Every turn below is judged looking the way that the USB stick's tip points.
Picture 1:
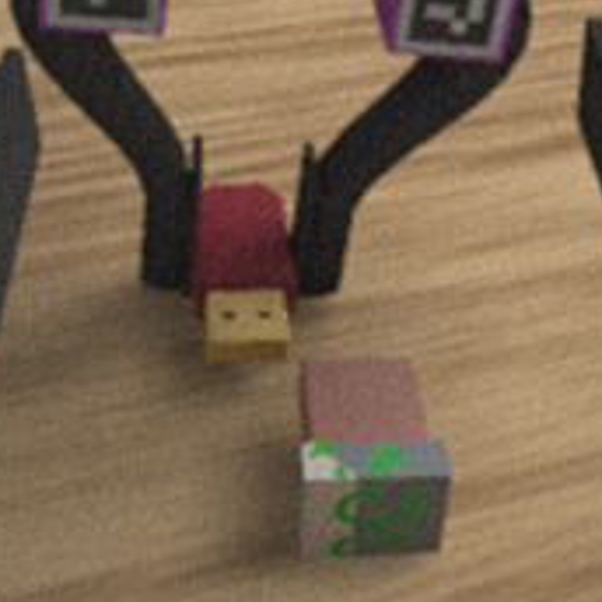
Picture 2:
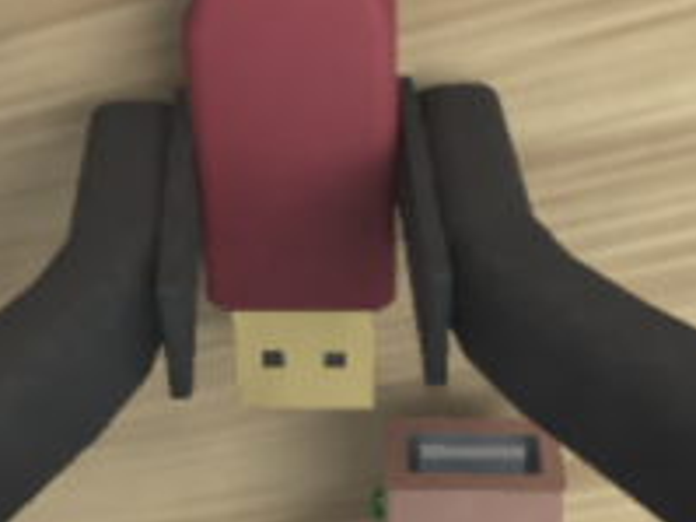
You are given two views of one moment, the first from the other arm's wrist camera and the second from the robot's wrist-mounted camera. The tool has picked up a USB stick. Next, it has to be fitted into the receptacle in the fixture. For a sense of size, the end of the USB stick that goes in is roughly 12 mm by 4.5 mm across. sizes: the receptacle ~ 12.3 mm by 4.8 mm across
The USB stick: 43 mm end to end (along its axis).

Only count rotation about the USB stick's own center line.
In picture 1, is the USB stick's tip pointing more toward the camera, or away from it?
Toward
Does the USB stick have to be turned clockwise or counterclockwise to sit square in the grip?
Counterclockwise
